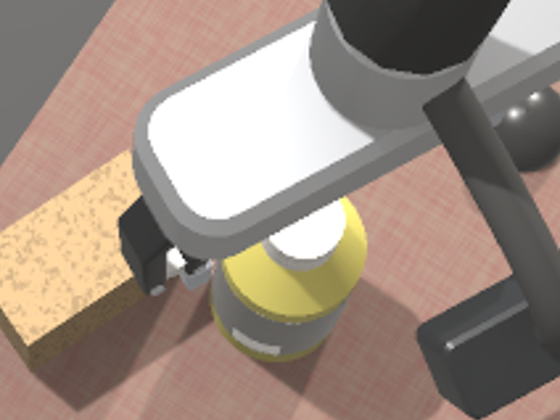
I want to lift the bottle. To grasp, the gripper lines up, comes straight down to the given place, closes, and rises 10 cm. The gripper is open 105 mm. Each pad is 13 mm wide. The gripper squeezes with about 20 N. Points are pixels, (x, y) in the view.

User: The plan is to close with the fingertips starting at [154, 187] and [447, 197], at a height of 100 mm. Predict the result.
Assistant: It slips out of the fingers as they lift.
